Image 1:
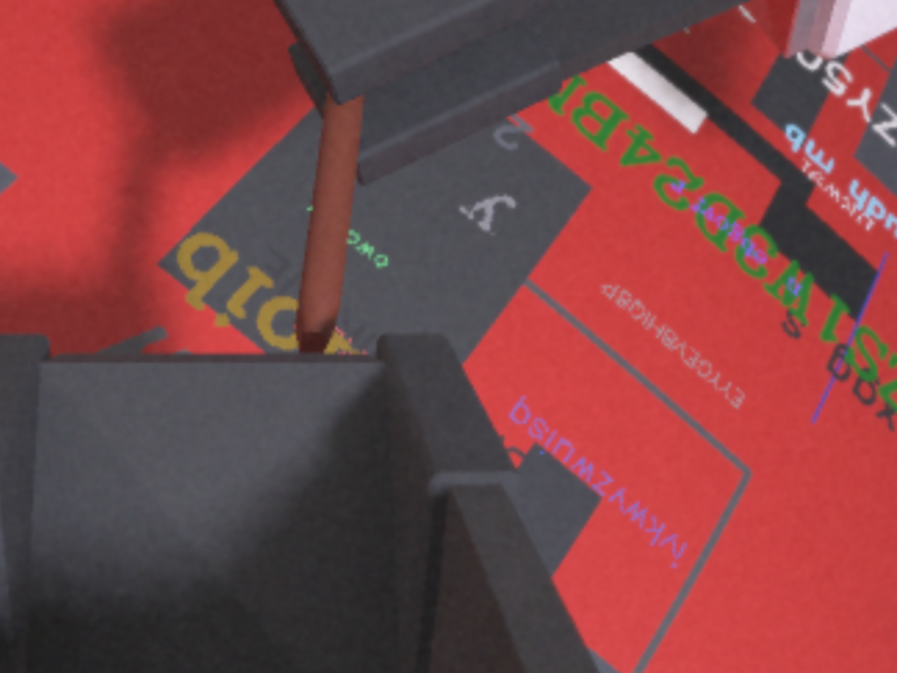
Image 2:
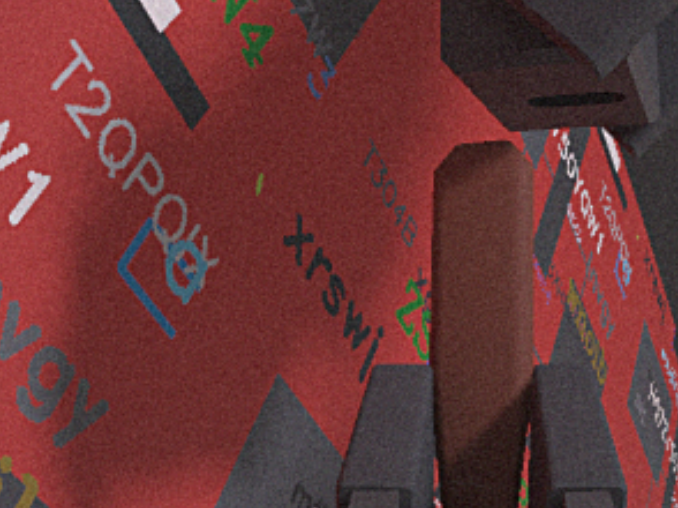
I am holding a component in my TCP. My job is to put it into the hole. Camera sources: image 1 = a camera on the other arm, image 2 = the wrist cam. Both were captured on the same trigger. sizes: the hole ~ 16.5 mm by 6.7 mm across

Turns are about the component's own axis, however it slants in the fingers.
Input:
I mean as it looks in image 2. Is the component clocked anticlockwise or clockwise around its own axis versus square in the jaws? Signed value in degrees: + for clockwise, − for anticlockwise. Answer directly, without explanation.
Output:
-15
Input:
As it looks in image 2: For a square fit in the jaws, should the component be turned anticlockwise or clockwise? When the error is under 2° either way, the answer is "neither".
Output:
Clockwise
